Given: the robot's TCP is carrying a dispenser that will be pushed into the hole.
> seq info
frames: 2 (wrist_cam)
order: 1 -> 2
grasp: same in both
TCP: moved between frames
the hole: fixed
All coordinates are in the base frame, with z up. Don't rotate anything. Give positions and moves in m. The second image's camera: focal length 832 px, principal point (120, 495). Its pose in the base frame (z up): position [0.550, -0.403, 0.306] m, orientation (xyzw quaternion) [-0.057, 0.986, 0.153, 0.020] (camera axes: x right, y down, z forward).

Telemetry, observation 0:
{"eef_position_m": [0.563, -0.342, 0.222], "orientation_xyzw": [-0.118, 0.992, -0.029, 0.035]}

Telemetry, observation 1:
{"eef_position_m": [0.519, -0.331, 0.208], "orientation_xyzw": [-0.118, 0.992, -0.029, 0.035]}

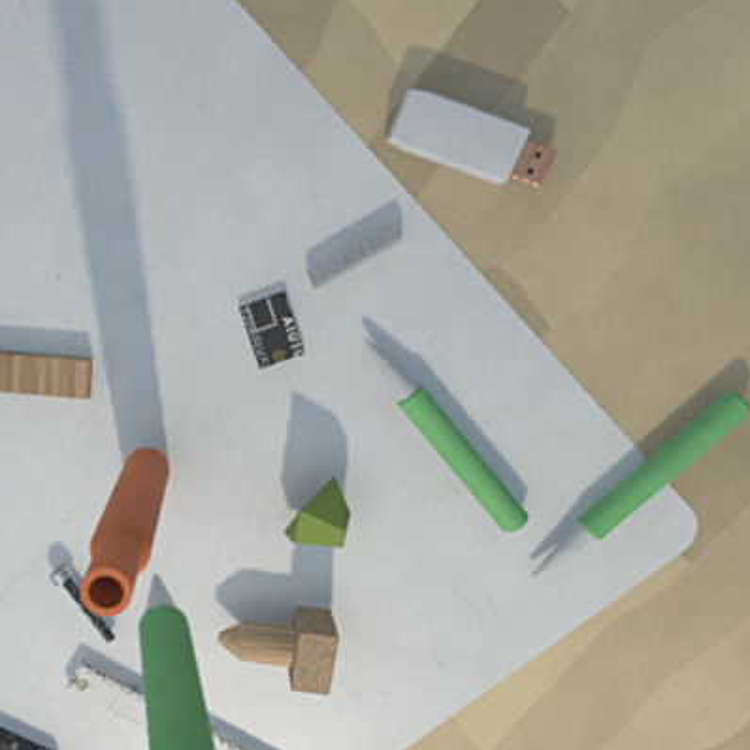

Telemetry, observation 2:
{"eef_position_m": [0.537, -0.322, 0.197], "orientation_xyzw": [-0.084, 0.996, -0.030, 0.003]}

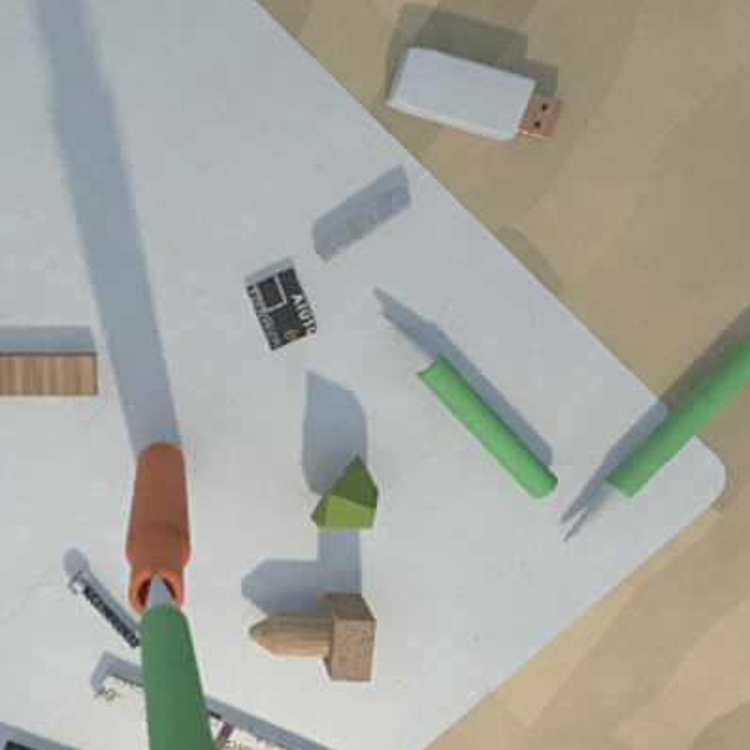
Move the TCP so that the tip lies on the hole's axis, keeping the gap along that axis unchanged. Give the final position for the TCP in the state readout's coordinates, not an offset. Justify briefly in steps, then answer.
Now at [0.537, -0.322, 0.197]
Move by [-0.001, 0.005, 0.000]
x: 0.537 - 0.001 = 0.536
y: -0.322 + 0.005 = -0.317
z: 0.197 + 0.000 = 0.197
Final answer: [0.536, -0.317, 0.197]

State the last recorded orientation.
[-0.084, 0.996, -0.030, 0.003]

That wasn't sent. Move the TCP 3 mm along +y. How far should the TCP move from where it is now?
[0.000, 0.003, 0.000]

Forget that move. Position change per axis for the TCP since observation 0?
[-0.026, 0.020, -0.025]
